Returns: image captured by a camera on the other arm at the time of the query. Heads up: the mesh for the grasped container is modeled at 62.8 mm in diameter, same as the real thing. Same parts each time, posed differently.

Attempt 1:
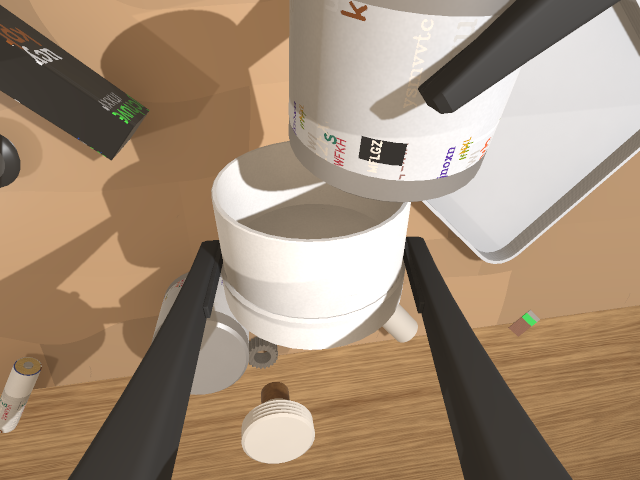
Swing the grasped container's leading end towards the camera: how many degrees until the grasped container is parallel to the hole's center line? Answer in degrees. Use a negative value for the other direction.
9
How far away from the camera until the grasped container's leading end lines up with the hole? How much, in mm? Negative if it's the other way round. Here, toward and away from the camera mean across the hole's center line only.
-4
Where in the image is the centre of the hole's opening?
(311, 181)
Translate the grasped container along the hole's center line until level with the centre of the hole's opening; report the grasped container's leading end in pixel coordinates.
(380, 178)
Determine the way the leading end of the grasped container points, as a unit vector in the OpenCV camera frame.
[-0.06, 0.68, 0.73]

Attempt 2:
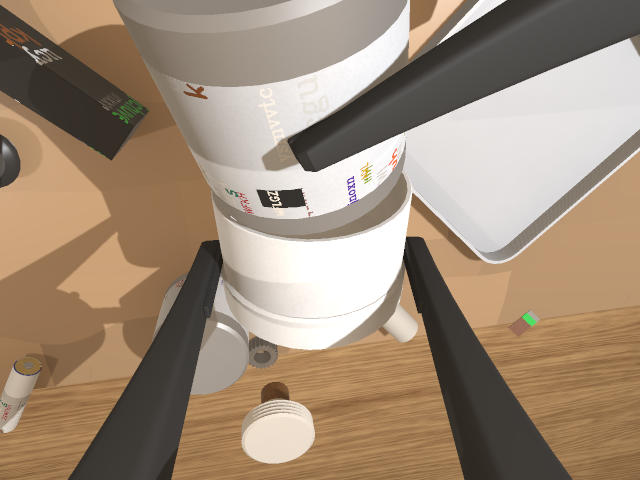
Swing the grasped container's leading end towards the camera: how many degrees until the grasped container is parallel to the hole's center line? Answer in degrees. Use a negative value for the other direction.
18
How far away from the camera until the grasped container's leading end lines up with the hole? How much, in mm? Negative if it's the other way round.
4
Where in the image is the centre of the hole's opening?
(311, 181)
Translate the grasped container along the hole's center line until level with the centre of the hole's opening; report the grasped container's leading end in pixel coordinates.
(307, 187)
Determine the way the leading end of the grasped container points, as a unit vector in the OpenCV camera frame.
[0.14, 0.56, 0.82]

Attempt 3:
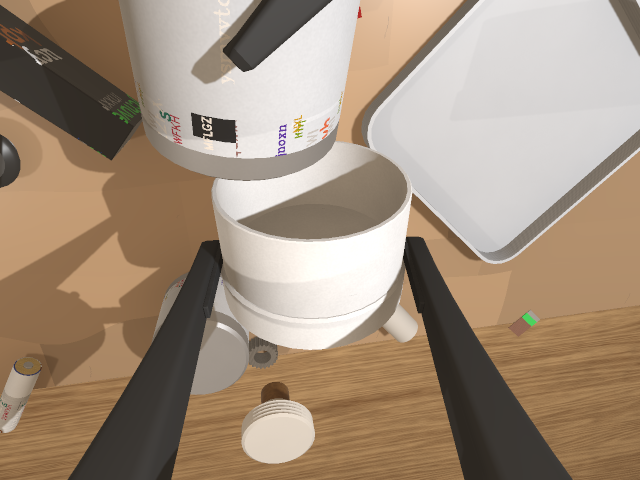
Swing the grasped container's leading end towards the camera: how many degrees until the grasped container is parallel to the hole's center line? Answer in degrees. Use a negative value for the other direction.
10
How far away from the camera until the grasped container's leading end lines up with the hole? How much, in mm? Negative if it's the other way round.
-10
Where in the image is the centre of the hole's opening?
(311, 181)
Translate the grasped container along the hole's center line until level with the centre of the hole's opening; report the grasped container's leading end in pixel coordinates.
(249, 170)
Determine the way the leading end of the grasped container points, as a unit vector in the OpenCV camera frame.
[-0.12, 0.68, 0.73]

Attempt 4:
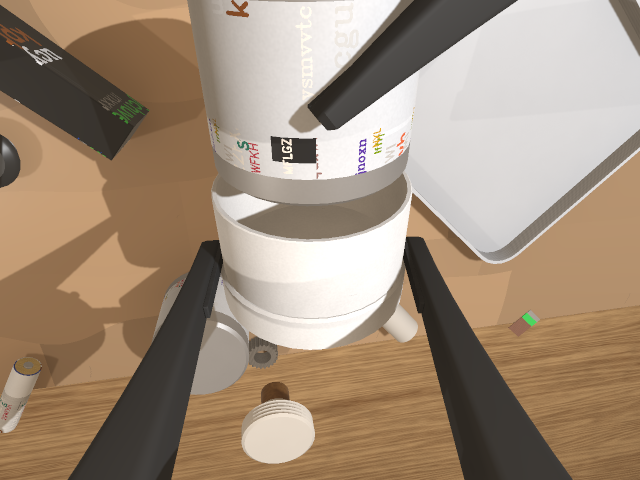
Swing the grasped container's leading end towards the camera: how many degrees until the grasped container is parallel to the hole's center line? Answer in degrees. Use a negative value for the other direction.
0
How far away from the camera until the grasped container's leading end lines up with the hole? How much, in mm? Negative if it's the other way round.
0
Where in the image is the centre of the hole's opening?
(311, 181)
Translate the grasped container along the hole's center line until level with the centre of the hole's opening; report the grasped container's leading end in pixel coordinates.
(311, 181)
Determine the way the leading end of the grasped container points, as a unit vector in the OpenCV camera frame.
[0.00, 0.79, 0.61]

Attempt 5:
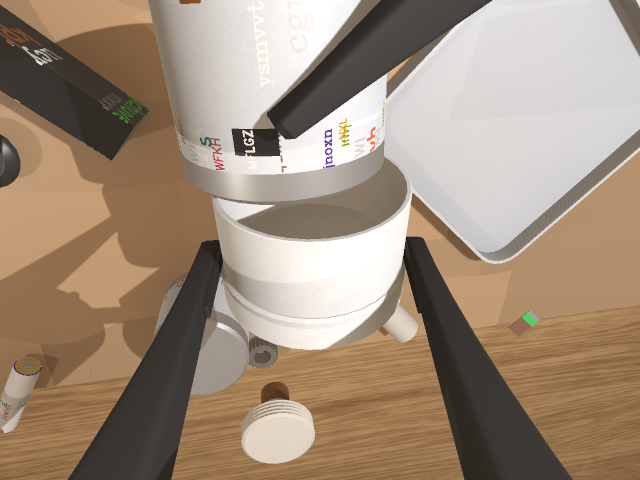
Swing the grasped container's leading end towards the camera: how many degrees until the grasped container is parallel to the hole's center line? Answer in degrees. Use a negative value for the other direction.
-6
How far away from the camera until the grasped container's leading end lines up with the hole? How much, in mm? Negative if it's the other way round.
4
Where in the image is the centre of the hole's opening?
(311, 181)
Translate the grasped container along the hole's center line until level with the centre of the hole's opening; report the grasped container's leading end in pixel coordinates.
(287, 188)
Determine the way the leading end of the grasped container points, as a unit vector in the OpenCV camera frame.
[0.04, 0.85, 0.52]

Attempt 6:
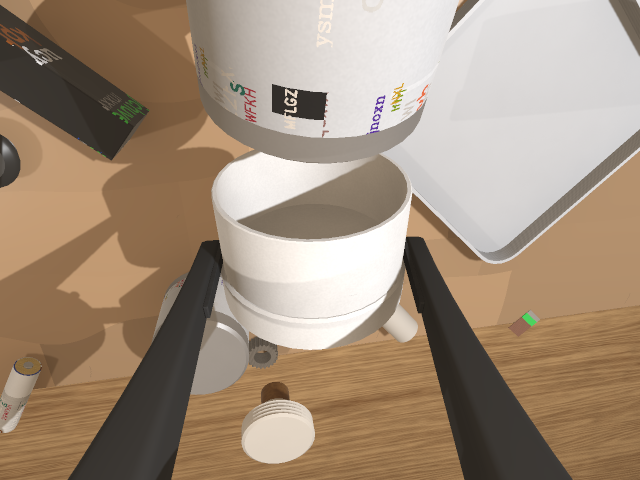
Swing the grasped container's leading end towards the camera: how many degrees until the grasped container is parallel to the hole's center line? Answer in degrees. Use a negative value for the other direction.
15
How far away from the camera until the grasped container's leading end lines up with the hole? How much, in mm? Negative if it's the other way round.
7
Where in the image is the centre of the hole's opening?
(311, 181)
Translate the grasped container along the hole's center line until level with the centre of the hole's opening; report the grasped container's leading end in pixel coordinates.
(314, 192)
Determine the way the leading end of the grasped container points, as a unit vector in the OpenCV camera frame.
[-0.09, 0.61, 0.79]

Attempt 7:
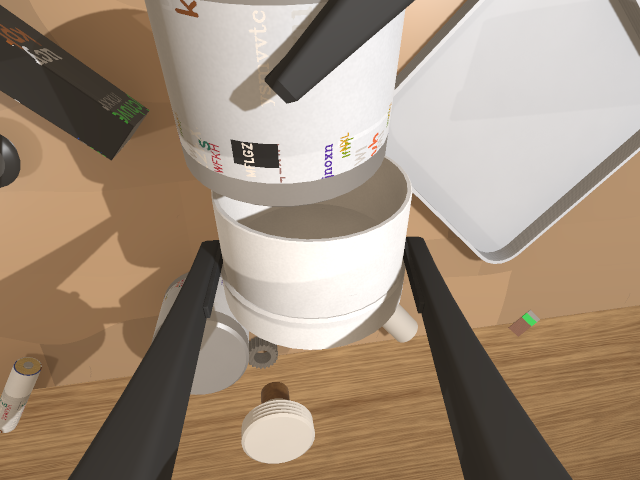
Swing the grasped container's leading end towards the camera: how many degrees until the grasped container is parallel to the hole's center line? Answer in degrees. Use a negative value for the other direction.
8
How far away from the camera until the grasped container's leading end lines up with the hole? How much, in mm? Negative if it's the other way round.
3
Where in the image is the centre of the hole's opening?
(311, 181)
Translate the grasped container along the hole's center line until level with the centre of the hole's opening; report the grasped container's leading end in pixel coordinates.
(288, 186)
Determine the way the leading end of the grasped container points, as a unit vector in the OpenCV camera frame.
[-0.01, 0.70, 0.71]

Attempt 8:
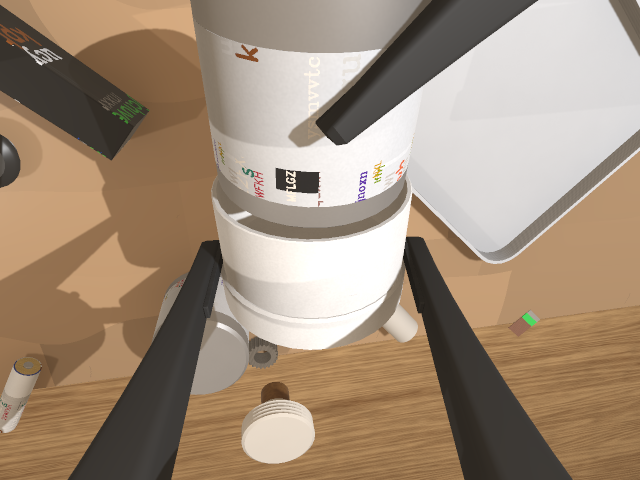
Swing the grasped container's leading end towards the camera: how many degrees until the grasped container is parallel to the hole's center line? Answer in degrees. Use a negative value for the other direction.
6
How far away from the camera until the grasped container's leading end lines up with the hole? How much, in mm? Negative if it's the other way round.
-1
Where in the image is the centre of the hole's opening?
(311, 181)
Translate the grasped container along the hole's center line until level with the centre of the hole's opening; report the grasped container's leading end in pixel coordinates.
(312, 180)
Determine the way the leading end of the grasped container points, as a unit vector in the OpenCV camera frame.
[-0.03, 0.72, 0.69]
